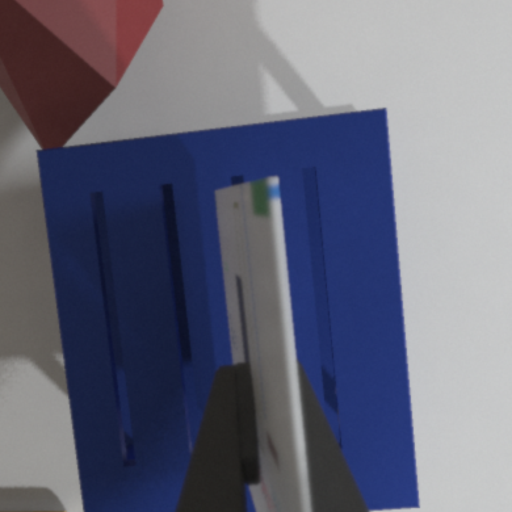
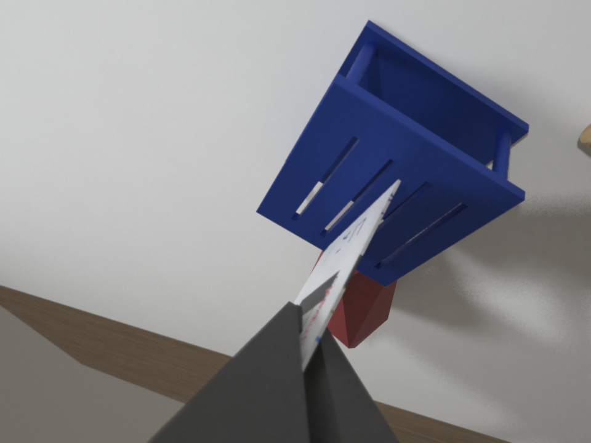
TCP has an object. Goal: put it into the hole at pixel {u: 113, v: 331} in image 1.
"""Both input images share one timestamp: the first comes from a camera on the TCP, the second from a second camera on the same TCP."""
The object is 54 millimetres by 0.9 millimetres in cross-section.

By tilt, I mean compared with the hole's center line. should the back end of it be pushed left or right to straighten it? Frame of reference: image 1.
left
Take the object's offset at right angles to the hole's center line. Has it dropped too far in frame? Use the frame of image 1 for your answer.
No
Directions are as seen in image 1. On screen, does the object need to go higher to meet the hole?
No
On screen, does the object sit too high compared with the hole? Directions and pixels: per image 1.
Yes
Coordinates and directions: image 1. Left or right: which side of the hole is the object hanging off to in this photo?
right
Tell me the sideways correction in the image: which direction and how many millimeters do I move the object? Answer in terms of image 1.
Left, 24.0 mm
